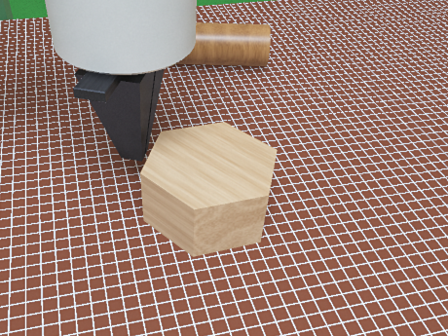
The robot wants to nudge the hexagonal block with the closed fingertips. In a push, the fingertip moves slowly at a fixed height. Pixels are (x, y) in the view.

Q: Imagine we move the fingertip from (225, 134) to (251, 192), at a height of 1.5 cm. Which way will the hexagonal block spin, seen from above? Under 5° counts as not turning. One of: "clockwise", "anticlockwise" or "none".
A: clockwise
